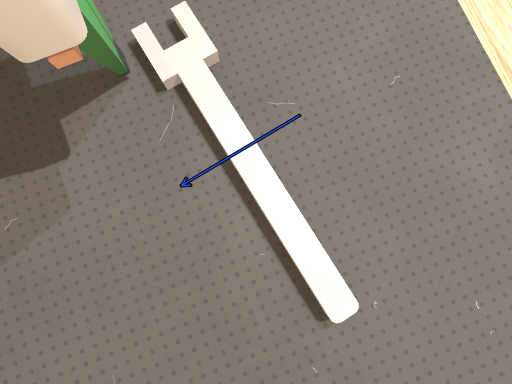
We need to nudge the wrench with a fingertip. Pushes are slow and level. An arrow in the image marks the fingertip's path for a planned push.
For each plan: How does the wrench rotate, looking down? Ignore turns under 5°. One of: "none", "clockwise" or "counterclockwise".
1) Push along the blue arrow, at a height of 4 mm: clockwise
